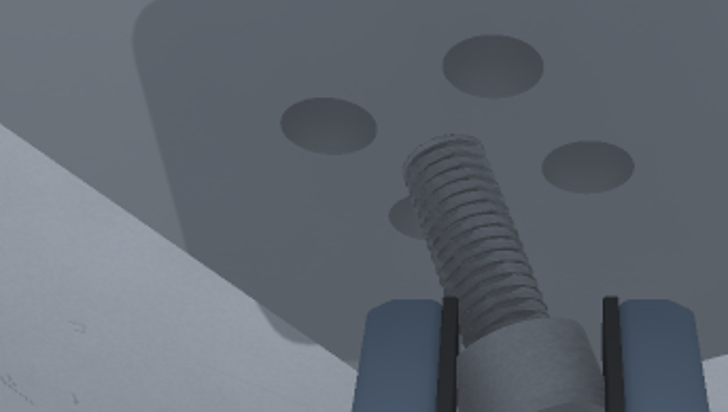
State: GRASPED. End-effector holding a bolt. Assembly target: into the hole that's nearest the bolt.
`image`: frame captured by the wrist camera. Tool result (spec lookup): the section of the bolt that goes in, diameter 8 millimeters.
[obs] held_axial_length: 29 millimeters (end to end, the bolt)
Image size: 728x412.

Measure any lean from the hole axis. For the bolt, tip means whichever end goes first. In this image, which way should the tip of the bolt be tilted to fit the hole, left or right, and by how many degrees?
Right, 19 degrees
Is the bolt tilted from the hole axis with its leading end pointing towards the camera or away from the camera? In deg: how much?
0°
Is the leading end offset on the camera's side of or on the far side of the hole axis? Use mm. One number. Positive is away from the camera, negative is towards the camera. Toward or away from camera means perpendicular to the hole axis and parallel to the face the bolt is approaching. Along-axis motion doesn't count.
1
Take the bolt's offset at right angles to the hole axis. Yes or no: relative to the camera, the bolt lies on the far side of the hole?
Yes
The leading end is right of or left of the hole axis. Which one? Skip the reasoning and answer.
left
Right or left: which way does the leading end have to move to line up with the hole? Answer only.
right
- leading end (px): [442, 159]
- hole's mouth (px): [493, 67]
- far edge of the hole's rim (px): [491, 98]
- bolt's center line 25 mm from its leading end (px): [531, 398]
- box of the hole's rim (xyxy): [442, 35, 543, 98]
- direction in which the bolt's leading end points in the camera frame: [-0.32, -0.85, 0.41]
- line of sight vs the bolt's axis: 57°
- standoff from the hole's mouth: 9 mm
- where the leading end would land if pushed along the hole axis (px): [444, 75]
